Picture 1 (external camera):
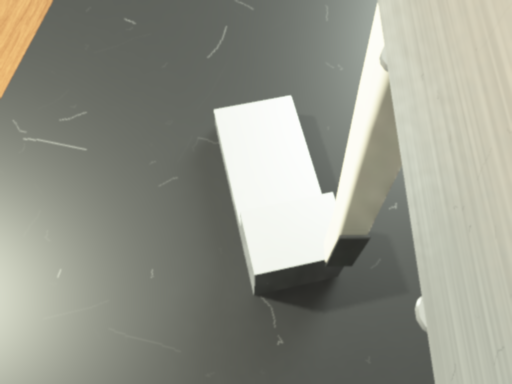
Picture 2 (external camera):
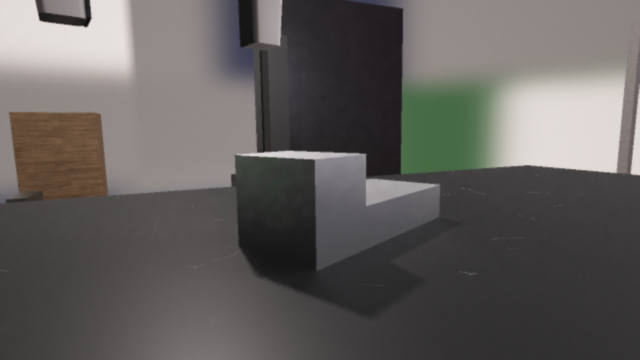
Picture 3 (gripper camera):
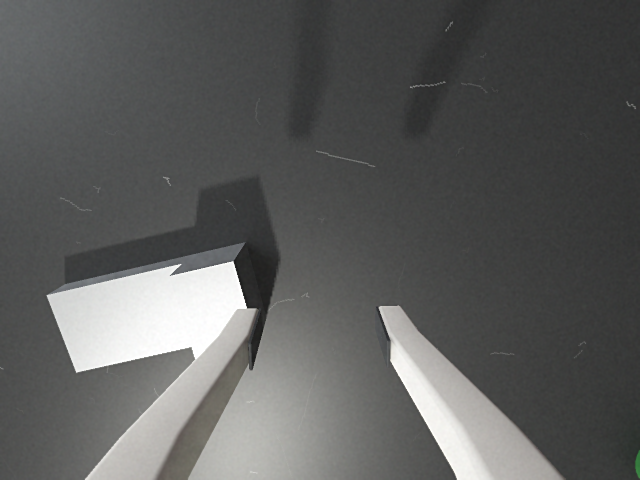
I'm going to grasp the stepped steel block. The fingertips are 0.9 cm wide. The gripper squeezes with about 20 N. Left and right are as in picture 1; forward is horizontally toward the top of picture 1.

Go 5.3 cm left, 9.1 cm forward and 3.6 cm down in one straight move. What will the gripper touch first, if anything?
Nothing
